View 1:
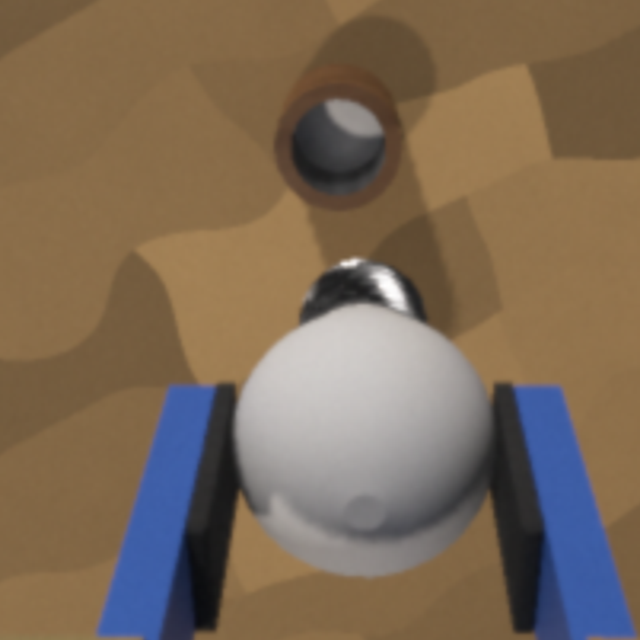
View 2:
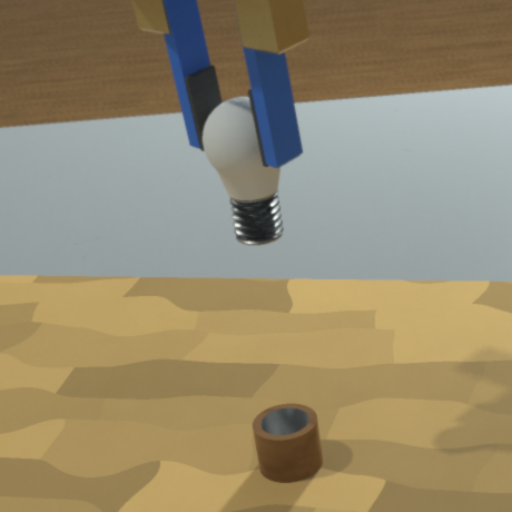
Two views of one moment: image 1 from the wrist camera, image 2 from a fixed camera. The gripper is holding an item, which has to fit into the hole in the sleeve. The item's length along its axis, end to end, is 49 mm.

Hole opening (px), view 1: (338, 148)
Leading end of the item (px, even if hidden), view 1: (362, 317)
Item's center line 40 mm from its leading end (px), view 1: (364, 467)
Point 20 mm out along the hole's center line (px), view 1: (336, 176)
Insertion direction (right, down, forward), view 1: [0.02, -0.46, 0.89]
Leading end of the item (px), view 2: (259, 235)
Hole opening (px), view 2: (284, 421)
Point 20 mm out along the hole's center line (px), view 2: (278, 376)
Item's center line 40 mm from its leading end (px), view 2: (243, 125)
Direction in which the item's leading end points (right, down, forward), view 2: [0.07, 0.87, 0.50]
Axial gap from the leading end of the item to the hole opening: 7.99 cm
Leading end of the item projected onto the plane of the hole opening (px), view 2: (288, 427)
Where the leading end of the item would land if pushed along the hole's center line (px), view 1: (360, 160)
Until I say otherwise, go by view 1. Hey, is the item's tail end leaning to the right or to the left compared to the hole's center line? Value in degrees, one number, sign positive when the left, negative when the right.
0
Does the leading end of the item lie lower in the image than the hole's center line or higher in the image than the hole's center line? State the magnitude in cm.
Lower, 0.24 cm
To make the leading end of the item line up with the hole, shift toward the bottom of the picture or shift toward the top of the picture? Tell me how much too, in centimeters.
Up, 0.24 cm
